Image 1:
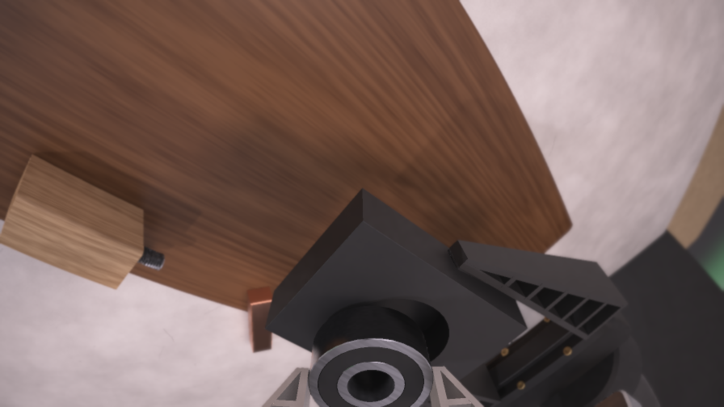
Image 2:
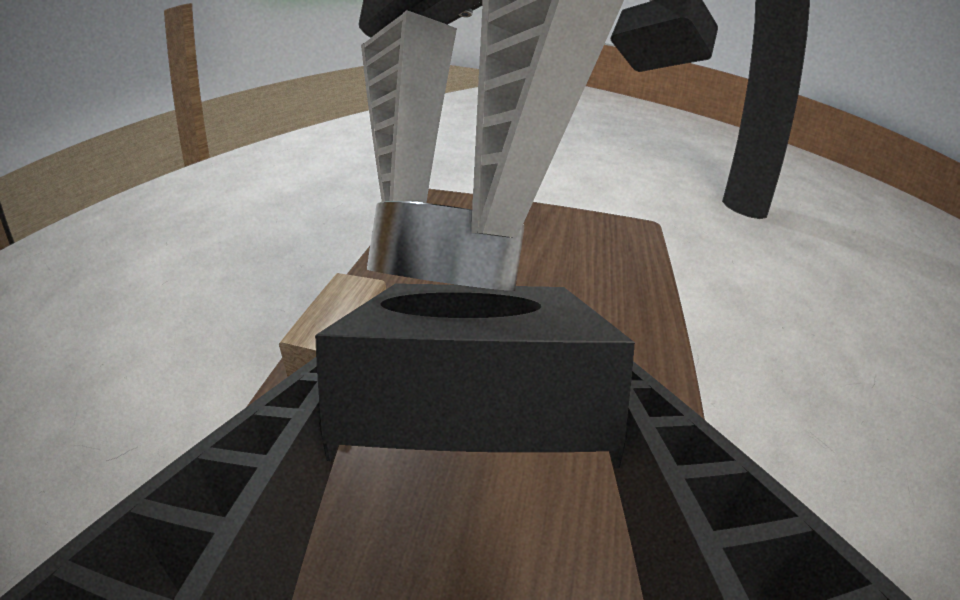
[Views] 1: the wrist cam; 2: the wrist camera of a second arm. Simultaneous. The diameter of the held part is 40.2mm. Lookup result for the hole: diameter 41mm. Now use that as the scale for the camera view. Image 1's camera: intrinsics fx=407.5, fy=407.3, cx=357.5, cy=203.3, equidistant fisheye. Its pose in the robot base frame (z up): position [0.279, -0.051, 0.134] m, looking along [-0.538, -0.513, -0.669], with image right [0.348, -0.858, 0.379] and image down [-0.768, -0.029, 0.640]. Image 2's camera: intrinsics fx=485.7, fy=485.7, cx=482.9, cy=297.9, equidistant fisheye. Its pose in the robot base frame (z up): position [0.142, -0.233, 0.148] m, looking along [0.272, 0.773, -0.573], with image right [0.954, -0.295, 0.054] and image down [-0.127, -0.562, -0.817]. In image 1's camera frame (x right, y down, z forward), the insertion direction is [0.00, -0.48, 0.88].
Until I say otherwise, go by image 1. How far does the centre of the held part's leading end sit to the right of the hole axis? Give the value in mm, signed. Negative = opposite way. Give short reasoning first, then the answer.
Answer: Leading end at (369, 351), hole at (393, 340)
Gap along the axis ≈ 5.3 mm
Pushed straight in, it lands at (369, 341)
Its miss has a component of 24.6 px to the left
Scale that way ≈ 2.76 px/mm
Offset = 24.6 / 2.76 = 8.9 mm
Answer: -8.9
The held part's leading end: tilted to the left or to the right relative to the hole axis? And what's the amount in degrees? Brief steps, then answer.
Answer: Leading end at (369, 351)
10 mm back along its center line: (370, 370)
If it were straight, that would be at (369, 373)
The difference has a component of 0.6 px to the right
At about 2.99 px/mm, that's 0.6 / 2.99 = 0.2 mm
Its tail end leans asin(0.2 / 10) = 1° that way, so its leading end points to the left
Answer: left, 1°
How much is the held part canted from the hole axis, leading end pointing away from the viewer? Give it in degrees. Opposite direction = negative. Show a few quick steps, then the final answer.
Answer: If it were straight, the held part would be seen about 49° from end-on
It's seen about 41° from end-on
Its tail end leans 49 - 41 = 8° toward the viewer, so its leading end points away from the viewer
Answer: 8
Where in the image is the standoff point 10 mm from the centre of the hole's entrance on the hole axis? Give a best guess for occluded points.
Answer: (395, 360)
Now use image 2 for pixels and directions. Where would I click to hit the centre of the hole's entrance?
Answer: (460, 303)
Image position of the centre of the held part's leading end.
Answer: (441, 279)
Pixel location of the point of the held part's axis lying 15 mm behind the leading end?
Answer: (449, 224)
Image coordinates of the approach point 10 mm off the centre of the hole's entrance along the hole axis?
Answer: (461, 264)
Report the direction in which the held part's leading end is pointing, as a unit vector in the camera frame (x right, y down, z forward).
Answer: [-0.15, 0.99, 0.06]
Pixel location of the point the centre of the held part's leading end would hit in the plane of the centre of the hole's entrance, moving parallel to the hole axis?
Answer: (440, 298)
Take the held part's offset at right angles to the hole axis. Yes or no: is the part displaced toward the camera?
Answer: No
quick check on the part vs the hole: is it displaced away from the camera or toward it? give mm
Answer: away from the camera, 7.2 mm
